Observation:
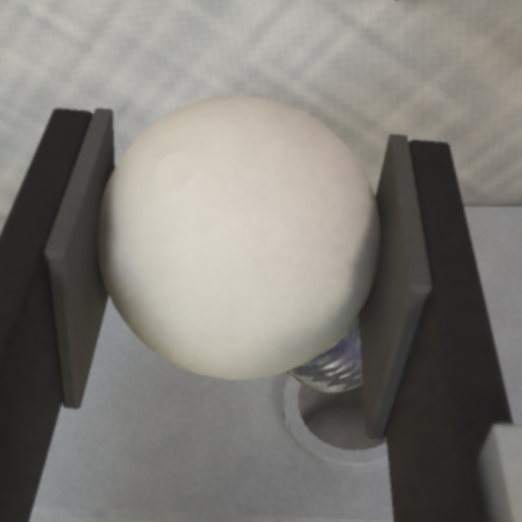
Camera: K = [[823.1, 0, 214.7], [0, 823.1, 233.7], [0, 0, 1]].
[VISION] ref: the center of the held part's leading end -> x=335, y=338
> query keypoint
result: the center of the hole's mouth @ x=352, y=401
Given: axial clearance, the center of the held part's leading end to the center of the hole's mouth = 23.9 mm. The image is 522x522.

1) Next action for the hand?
Swing the held part's back end 17° to the right and 18° away from the viewer, pivoting on its leading end. Shift the held part 3 mm to the right and 4 mm away from the viewer. Then slide it straight in.
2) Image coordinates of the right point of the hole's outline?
x=407, y=405
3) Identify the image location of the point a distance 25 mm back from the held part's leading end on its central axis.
x=274, y=275
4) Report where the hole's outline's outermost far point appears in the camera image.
x=353, y=356
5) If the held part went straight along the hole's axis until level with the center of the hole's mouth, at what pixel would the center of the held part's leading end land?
x=333, y=421
